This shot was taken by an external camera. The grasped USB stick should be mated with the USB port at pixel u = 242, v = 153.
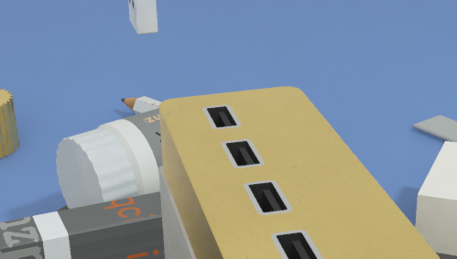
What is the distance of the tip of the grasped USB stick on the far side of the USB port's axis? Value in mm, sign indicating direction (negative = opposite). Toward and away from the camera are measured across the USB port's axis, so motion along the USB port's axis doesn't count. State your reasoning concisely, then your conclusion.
Tip at [143, 26], USB port at [242, 153]
Gap along the axis ≈ 22.3 mm
Pushed straight in, it lands at [150, 122]
Its miss has a component of 35.1 px to the far side
Scale that way ≈ 1.81 px/mm
Offset = 35.1 / 1.81 = 19.4 mm
=> +19.4
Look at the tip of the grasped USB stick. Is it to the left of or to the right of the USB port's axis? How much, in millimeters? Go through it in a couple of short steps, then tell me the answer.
Tip at [143, 26], USB port at [242, 153]
Gap along the axis ≈ 22.3 mm
Pushed straight in, it lands at [150, 122]
Its miss has a component of 89.8 px left
Scale that way ≈ 4.59 px/mm
Offset = 89.8 / 4.59 = 19.6 mm
=> left, 19.6 mm
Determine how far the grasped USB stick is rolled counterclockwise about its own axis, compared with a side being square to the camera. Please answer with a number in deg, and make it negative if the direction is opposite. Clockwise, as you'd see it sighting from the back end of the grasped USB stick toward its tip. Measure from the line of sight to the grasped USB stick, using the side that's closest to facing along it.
+7
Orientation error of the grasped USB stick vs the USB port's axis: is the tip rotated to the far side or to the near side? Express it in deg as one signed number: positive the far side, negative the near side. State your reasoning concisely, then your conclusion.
If it were straight, the grasped USB stick would be seen about 73° from end-on
It's seen about 76° from end-on
Its back end leans 76 - 73 = 3° to the far side, so its tip points to the near side
=> -3
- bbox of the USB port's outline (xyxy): [225, 140, 260, 166]
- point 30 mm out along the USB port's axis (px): [238, 12]
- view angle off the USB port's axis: 66°
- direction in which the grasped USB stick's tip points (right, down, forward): [0.05, 0.90, 0.44]
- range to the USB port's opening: 20.3 cm
